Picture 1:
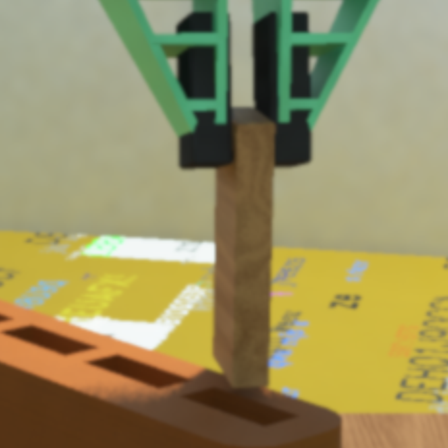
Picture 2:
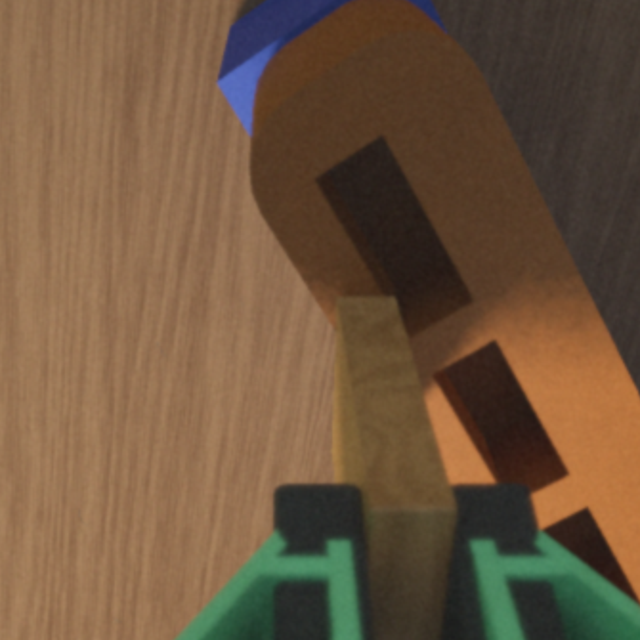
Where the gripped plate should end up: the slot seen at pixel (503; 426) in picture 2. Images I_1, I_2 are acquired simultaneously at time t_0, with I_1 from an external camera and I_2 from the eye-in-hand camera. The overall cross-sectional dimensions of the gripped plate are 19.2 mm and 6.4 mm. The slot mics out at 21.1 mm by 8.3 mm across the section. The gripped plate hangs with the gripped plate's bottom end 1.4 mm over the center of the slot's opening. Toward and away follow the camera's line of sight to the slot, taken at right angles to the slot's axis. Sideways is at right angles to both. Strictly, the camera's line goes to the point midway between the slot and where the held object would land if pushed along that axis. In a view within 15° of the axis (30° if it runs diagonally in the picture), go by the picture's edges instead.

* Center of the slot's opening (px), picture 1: (137, 370)
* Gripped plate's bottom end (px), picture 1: (239, 371)
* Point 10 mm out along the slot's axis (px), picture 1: (137, 317)
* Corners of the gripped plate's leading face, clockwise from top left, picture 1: (212, 356), (246, 355), (268, 387), (232, 388)
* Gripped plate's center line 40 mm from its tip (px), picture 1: (244, 148)
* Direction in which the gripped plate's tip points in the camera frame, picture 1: [-0.01, 0.97, 0.25]
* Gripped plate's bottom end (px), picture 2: (361, 377)
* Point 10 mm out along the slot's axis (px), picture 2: (519, 466)
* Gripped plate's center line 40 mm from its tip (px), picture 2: (397, 571)
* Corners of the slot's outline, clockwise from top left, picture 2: (431, 375), (495, 338), (570, 474), (509, 505)
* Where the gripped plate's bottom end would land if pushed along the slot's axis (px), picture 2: (361, 372)
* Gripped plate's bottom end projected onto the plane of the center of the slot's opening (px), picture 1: (239, 378)
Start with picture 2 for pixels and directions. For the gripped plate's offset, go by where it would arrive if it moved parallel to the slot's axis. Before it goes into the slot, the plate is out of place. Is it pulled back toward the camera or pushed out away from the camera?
Pulled back
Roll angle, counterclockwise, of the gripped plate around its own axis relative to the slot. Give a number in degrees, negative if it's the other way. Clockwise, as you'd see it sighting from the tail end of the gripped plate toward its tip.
-33
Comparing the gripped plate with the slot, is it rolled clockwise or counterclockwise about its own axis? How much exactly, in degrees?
Clockwise, 33°
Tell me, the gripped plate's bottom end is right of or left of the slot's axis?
Left
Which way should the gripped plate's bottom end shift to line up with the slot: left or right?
Right
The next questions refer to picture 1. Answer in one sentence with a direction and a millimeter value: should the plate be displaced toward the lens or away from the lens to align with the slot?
It should be displaced 4 mm away from the lens.
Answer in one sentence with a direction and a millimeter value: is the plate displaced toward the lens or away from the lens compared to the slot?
It is displaced 4 mm toward the lens.
